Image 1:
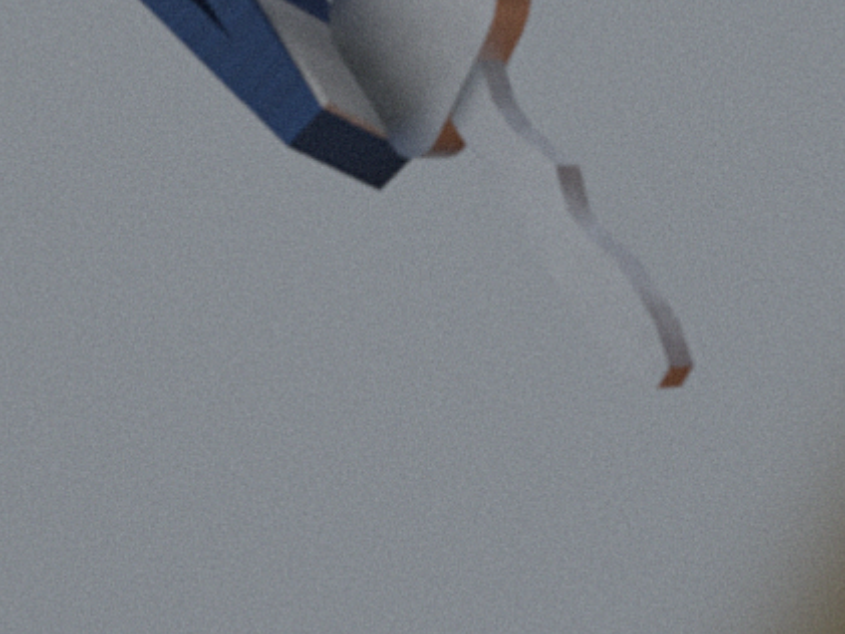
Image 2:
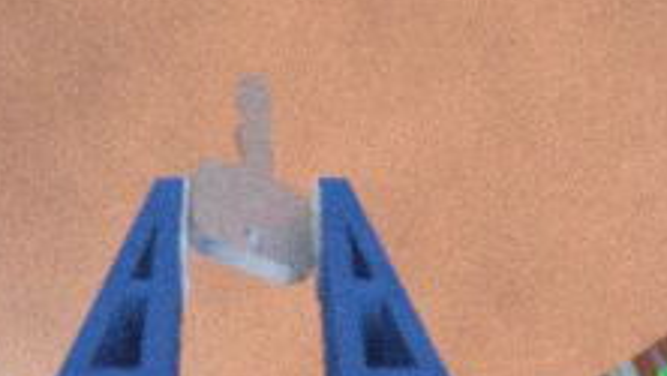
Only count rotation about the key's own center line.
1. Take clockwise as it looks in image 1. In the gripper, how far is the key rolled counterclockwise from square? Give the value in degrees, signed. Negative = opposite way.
24

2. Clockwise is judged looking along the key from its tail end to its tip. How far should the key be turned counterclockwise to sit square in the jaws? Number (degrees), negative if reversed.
24

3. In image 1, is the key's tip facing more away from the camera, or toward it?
toward

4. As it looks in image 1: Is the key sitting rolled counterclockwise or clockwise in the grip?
counterclockwise

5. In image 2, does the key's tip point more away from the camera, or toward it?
away

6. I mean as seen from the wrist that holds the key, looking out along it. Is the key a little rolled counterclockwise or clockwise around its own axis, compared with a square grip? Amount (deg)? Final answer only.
clockwise, 24 degrees
